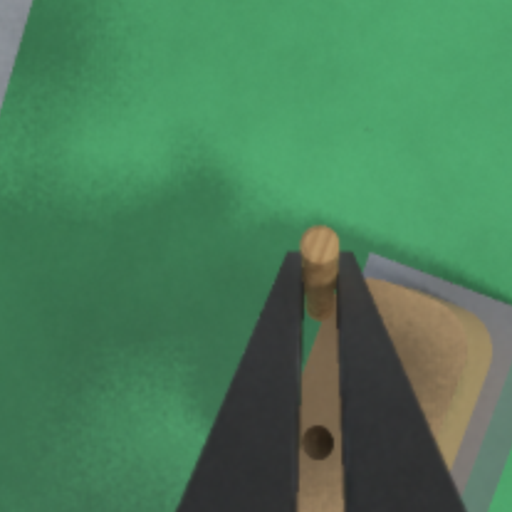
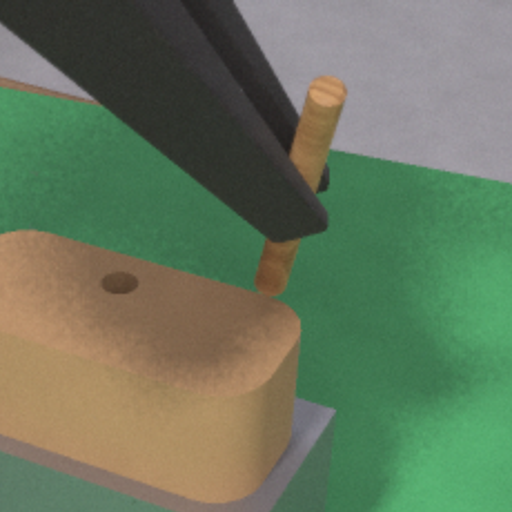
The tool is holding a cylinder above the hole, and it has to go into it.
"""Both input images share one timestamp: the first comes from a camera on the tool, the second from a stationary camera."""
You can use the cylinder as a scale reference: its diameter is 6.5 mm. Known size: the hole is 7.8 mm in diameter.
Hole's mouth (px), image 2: (119, 283)

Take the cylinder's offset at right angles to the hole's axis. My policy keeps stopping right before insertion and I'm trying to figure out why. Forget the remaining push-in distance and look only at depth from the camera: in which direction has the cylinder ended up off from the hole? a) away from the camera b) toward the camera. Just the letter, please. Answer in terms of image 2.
b

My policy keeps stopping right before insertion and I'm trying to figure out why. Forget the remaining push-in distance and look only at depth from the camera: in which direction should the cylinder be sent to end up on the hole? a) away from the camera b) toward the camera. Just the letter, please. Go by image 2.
a
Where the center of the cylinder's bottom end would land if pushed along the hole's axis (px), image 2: (268, 293)
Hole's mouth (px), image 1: (317, 442)

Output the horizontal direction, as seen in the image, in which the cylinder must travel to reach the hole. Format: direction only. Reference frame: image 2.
left

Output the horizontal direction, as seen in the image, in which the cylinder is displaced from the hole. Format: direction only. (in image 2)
right
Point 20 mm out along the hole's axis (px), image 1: (283, 449)
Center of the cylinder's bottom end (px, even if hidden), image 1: (320, 307)
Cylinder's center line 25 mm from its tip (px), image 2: (291, 212)
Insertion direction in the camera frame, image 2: [0.05, 0.71, 0.70]
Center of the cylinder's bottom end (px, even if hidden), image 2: (269, 284)
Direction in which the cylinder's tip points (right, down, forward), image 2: [-0.02, 0.41, 0.91]

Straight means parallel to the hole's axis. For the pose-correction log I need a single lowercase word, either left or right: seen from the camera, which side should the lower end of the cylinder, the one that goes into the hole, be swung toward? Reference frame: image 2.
right

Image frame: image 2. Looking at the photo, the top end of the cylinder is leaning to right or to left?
right
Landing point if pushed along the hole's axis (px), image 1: (323, 308)

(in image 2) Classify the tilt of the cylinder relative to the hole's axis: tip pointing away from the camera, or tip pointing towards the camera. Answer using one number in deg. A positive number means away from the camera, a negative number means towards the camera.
21

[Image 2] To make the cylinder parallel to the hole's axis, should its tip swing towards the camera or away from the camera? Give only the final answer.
Towards
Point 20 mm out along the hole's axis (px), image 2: (119, 200)
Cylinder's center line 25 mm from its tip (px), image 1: (320, 286)
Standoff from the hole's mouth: 2.1 mm
